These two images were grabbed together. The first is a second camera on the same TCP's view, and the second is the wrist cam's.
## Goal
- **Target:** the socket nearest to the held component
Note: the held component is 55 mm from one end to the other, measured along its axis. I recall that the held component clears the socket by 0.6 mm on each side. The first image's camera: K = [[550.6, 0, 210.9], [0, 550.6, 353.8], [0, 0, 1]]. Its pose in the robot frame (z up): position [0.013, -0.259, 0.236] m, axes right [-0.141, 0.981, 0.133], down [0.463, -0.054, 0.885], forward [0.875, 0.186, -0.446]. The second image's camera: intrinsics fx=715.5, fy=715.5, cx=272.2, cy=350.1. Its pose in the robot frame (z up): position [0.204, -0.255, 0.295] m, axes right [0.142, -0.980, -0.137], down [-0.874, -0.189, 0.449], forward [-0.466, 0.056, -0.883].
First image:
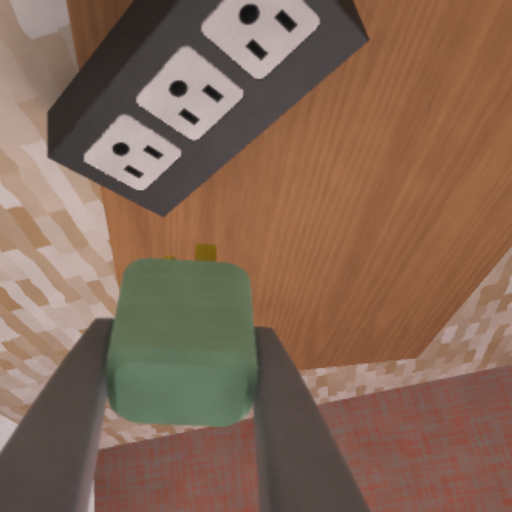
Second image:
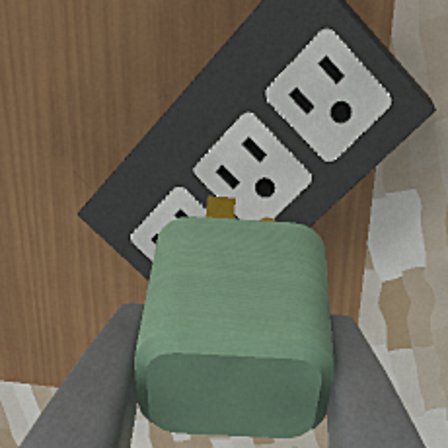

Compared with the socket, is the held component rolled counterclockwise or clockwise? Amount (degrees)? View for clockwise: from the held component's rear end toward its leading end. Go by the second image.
39 degrees counterclockwise
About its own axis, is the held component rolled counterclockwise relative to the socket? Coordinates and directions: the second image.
Yes
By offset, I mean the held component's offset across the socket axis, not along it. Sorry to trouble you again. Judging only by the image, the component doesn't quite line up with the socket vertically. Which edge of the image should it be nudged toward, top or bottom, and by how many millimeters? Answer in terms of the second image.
Bottom, 4.7 mm
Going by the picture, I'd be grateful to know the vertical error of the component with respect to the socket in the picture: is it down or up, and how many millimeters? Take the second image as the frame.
Up, 4.7 mm
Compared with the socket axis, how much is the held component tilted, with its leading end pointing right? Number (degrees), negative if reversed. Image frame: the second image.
-7
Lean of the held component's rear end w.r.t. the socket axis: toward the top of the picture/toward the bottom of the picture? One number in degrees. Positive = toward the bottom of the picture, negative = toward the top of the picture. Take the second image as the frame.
18
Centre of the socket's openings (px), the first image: [190, 97]
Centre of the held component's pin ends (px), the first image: [188, 261]
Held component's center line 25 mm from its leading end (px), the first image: [185, 314]
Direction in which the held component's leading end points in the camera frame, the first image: [0.00, -0.71, 0.71]
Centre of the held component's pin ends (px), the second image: [242, 222]
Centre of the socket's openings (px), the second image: [252, 174]
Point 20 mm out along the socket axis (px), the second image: [241, 190]
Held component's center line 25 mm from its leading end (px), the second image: [239, 291]
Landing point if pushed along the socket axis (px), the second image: [279, 161]
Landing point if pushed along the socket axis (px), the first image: [166, 111]
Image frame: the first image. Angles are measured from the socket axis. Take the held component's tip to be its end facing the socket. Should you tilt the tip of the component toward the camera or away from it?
toward
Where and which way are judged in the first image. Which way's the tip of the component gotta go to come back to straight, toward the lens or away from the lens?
Toward
